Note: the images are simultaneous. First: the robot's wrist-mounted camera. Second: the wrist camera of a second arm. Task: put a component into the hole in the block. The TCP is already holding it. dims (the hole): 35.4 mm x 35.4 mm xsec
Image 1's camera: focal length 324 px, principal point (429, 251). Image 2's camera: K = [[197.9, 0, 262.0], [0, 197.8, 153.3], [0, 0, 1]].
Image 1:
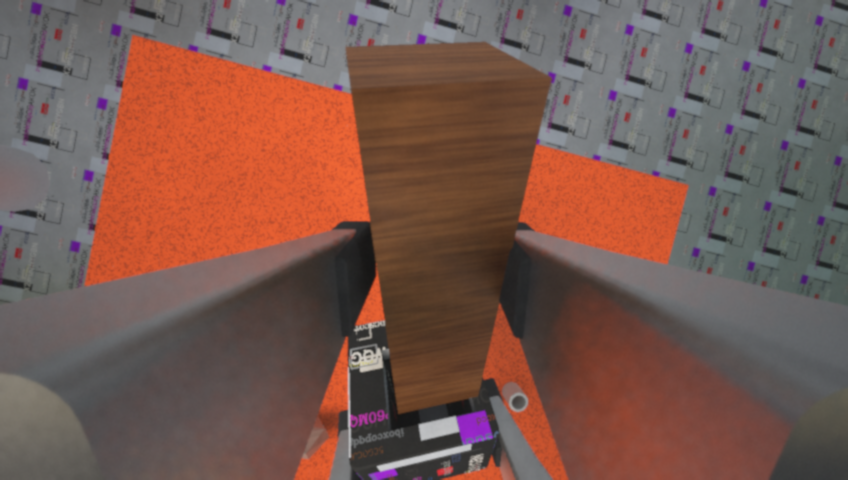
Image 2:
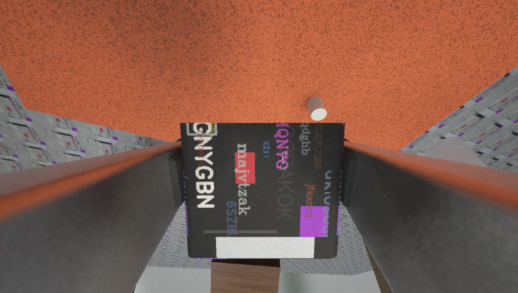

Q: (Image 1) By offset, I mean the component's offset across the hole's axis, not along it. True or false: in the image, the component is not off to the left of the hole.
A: True
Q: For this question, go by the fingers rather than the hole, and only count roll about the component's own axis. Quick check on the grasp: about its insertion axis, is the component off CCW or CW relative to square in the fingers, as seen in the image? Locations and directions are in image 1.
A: CCW
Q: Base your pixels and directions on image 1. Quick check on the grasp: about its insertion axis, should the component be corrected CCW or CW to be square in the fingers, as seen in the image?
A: CW
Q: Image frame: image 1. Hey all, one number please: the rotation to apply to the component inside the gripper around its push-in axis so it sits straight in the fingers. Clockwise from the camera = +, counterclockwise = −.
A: 13°
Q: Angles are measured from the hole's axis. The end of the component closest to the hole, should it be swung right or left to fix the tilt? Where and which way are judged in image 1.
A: It should be swung right.
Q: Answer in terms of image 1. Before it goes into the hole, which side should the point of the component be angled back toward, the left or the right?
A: It should be angled back toward the right.
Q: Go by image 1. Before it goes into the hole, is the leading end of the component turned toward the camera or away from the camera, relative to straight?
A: toward
